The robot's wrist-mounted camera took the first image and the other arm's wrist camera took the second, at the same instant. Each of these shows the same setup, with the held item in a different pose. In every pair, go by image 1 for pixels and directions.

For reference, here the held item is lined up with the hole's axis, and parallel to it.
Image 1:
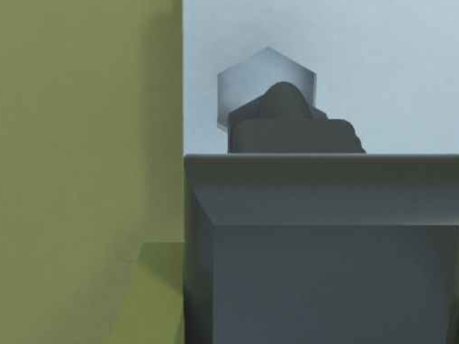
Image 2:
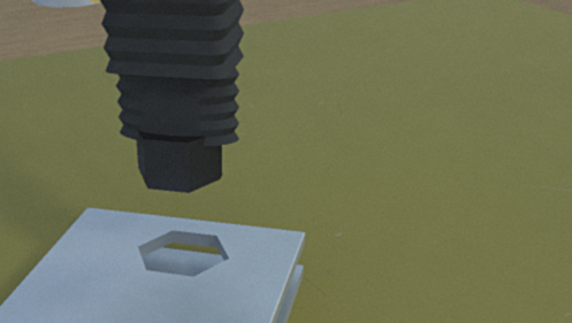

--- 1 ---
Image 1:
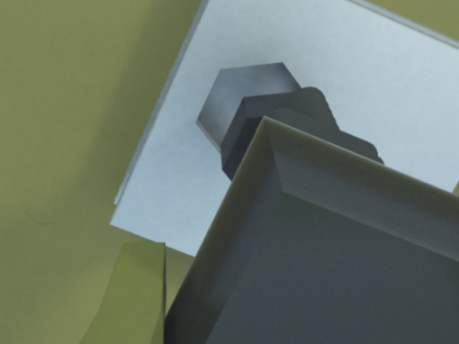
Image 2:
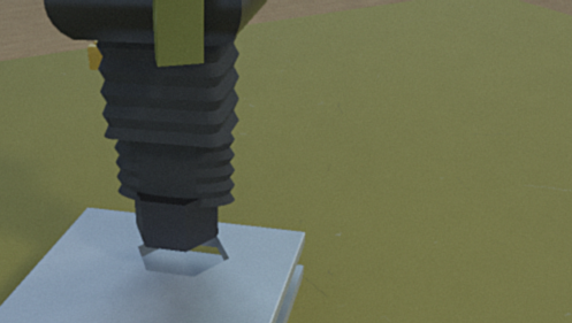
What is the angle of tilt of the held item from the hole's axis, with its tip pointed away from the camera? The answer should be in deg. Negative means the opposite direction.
0
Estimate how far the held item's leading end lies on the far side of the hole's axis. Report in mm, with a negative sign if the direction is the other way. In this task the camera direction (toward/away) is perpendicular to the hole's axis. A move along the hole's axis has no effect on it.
+3.1
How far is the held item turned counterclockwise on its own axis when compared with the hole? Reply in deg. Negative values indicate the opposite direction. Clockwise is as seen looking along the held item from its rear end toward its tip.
0
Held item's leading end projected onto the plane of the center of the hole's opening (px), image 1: (271,123)

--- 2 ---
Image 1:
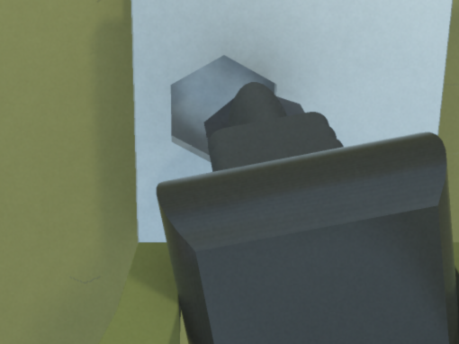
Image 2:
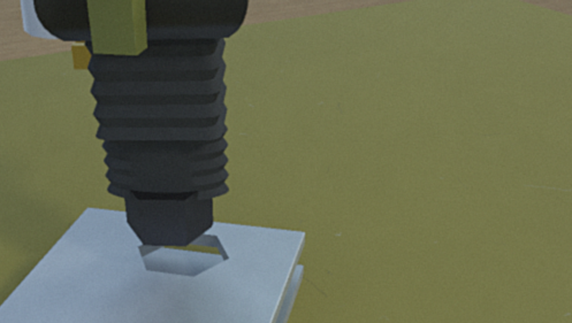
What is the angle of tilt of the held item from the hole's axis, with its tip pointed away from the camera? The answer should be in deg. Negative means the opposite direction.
-1
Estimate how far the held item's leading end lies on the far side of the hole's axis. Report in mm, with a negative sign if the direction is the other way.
+3.0
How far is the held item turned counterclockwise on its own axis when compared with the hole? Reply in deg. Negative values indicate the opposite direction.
+10
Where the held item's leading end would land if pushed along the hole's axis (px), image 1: (251,118)

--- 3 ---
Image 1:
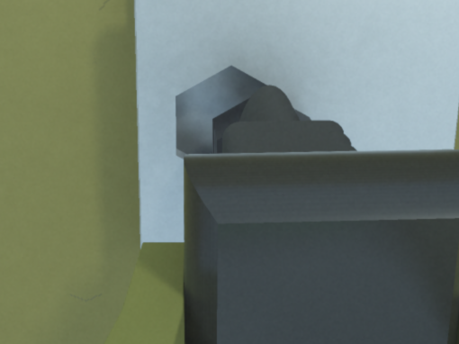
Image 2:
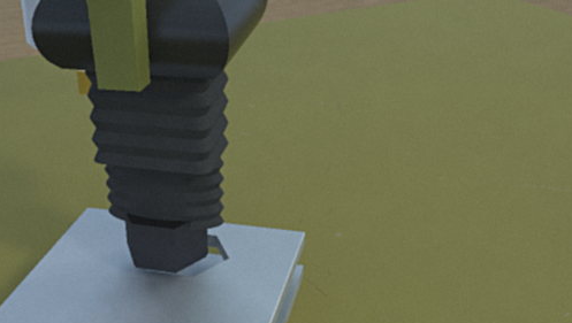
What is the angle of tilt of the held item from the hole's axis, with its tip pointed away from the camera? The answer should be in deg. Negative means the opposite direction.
0
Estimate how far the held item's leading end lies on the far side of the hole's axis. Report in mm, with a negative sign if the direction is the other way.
+4.6
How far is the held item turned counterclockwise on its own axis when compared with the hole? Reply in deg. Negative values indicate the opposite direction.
0
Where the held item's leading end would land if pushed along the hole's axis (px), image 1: (258,136)

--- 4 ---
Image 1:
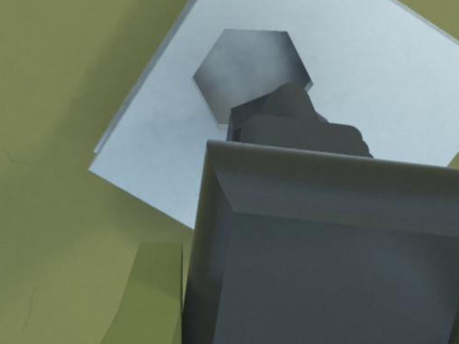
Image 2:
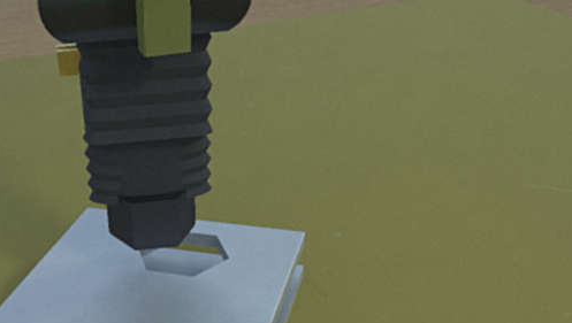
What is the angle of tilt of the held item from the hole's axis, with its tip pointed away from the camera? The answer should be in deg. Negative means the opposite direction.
0
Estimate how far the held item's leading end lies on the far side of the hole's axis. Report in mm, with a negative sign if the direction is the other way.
+12.2
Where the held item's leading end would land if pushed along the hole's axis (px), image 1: (269,120)

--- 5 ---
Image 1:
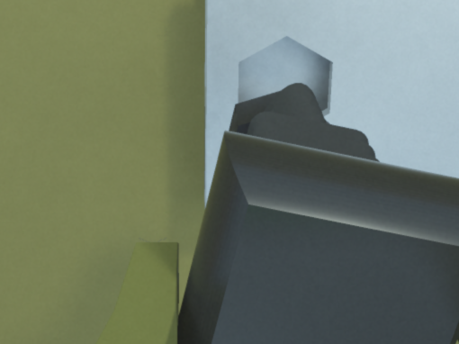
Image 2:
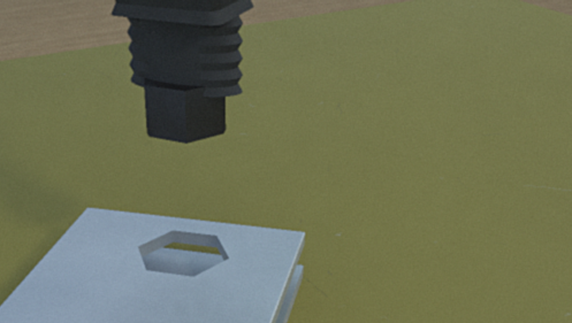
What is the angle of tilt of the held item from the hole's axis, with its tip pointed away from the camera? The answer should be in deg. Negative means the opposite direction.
0
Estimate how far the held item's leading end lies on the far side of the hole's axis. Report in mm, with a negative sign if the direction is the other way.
-2.6
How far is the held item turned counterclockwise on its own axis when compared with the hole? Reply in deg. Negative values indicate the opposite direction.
-12
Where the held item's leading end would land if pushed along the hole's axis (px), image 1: (262,86)
